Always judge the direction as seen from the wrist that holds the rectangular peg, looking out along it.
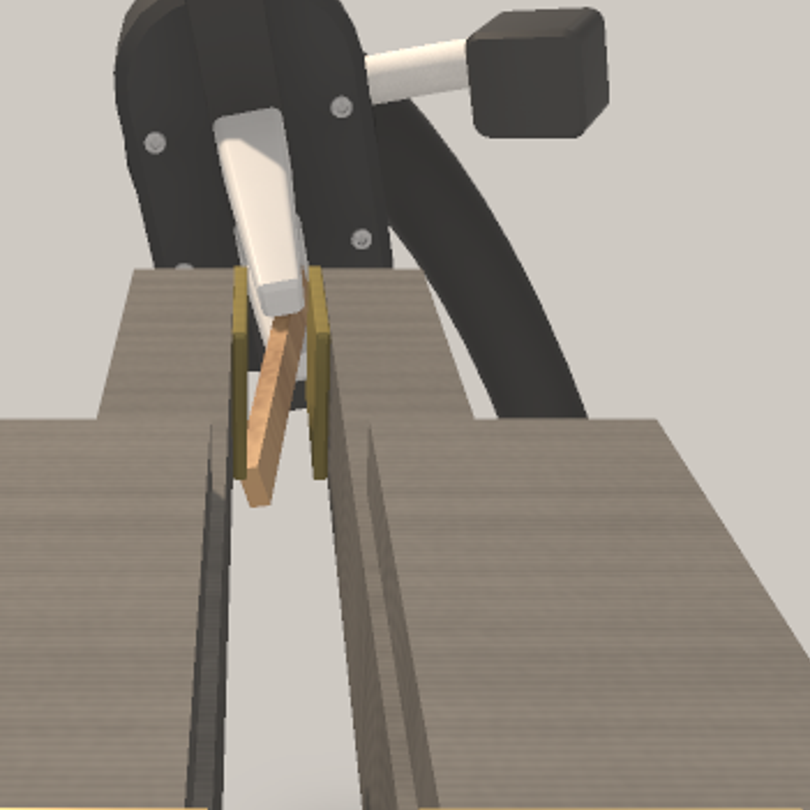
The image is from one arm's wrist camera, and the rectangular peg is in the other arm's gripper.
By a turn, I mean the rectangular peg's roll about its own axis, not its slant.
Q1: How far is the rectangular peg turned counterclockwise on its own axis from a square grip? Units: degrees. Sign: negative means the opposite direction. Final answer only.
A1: -5
